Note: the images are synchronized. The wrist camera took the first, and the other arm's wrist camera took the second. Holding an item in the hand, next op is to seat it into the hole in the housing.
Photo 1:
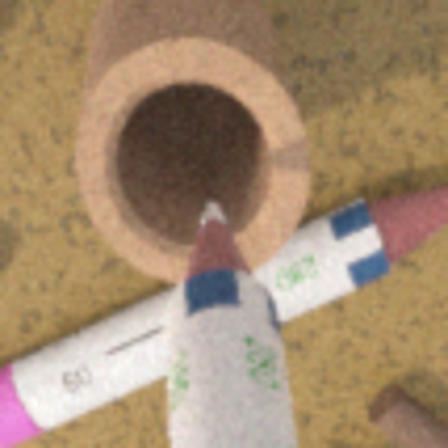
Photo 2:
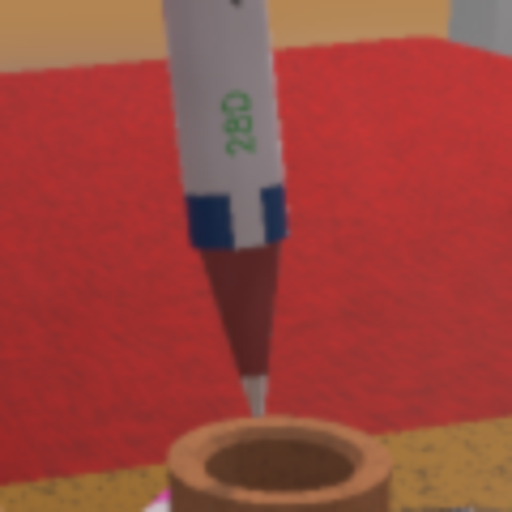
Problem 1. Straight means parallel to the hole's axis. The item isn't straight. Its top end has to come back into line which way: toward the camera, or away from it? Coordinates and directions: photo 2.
toward
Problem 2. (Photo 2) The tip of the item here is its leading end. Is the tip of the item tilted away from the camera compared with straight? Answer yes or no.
no
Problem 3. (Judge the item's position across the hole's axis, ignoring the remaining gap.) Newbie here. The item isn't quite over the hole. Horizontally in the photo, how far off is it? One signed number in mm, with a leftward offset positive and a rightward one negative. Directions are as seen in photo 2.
+3.2 mm
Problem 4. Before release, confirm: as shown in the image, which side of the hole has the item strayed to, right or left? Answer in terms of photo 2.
Left
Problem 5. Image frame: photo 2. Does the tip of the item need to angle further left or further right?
Further left
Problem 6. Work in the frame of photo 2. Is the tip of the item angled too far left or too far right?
Too far right
